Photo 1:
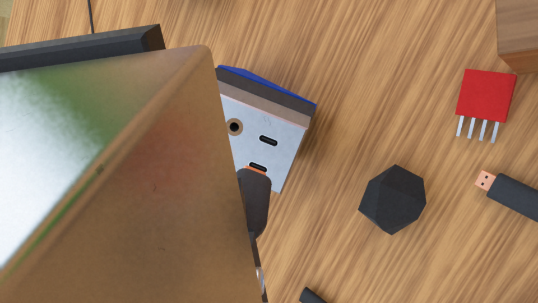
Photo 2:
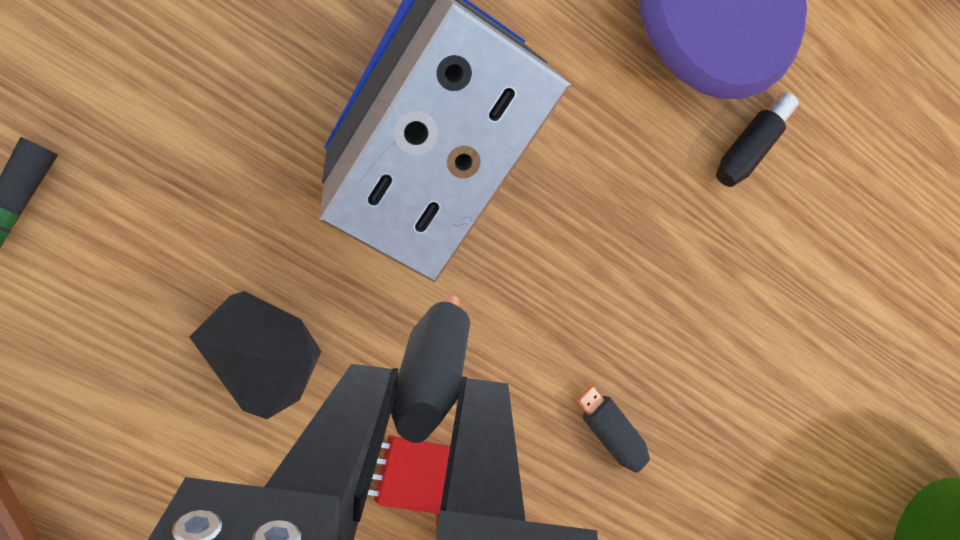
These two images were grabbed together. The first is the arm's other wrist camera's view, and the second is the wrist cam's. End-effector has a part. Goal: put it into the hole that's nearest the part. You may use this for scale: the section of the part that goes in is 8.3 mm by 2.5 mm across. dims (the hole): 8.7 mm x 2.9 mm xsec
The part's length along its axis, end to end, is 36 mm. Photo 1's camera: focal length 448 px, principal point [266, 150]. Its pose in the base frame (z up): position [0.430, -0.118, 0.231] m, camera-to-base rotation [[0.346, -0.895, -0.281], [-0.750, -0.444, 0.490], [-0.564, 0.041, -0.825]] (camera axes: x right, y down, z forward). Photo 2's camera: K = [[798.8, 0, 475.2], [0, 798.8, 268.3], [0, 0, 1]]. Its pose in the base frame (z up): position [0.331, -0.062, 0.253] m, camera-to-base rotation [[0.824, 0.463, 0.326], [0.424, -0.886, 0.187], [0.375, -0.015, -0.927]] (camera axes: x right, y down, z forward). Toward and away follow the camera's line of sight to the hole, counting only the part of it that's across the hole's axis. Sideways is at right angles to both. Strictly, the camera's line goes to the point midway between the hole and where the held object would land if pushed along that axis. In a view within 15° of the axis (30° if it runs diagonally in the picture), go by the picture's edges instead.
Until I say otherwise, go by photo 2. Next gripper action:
Tilt the part's tail end 11.6° to the right, pivoting on its tip. Roll it 2.5° anticlockwise, as seen from its tail end. Shift the part 1 mm to the right and 2 mm toward the viewer. Then push it straight in.
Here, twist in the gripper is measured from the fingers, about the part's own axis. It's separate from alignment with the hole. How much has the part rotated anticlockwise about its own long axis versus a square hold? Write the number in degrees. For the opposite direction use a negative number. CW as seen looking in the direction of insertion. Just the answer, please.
-30.6
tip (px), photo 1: [254, 171]
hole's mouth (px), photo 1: [268, 140]
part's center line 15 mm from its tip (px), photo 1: [250, 193]
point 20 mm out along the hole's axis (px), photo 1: [261, 151]
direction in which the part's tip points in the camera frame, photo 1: [0.07, -0.43, 0.90]
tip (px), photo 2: [444, 311]
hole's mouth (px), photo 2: [427, 217]
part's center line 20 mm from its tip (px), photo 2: [431, 366]
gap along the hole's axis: 47 mm
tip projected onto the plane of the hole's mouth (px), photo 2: [426, 224]
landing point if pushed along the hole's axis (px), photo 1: [272, 140]
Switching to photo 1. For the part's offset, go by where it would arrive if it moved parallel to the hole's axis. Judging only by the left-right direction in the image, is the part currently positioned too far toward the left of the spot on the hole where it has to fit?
No
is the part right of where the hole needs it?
yes
